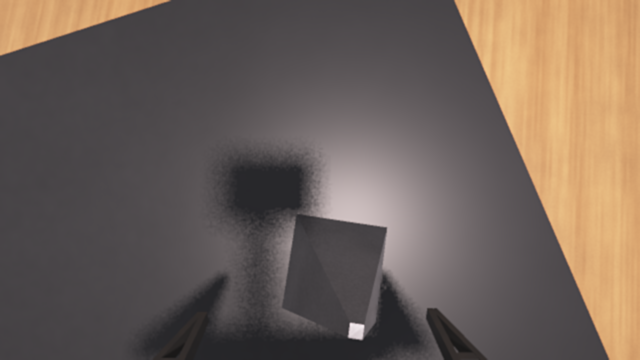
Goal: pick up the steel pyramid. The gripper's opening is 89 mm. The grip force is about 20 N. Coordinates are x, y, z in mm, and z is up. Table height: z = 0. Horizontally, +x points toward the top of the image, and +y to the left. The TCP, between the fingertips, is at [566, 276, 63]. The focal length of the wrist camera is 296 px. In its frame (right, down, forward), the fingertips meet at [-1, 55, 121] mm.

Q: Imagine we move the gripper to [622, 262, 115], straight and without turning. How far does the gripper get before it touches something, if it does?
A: All the way
